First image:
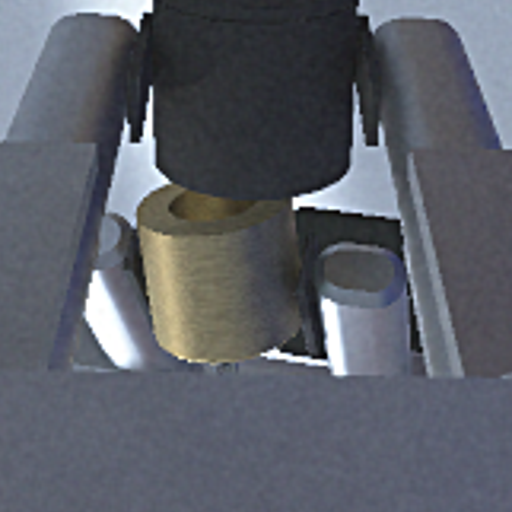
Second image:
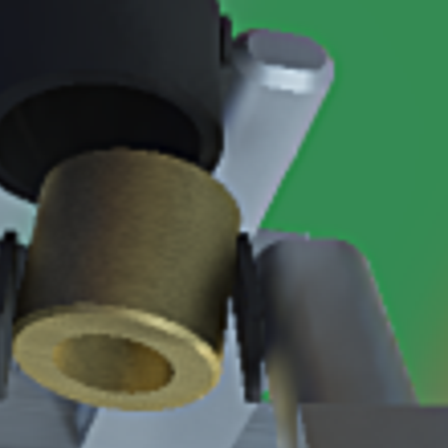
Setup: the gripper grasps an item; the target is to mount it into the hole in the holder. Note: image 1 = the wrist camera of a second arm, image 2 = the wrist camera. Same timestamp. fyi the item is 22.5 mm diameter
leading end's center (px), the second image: [141, 209]
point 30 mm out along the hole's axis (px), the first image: [249, 340]
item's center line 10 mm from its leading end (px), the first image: [222, 264]
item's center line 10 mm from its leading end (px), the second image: [127, 286]
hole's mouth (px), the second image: [97, 147]
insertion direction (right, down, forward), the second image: [0.01, -0.84, 0.55]
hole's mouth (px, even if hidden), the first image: [252, 156]
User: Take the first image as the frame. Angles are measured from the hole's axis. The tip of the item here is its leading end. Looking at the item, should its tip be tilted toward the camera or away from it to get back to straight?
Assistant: toward
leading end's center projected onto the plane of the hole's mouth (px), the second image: [141, 162]
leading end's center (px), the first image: [213, 201]
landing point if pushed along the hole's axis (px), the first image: [213, 161]
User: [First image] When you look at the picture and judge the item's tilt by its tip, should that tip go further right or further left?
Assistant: The tip should go further right.
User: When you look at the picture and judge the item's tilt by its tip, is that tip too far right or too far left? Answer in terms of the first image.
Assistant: The tip is too far left.
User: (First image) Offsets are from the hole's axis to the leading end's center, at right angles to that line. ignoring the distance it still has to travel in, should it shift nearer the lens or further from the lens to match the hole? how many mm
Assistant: further from the lens, 2 mm
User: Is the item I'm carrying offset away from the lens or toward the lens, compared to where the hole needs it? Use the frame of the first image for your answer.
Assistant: It's offset toward the lens.
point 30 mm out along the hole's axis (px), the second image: [92, 389]
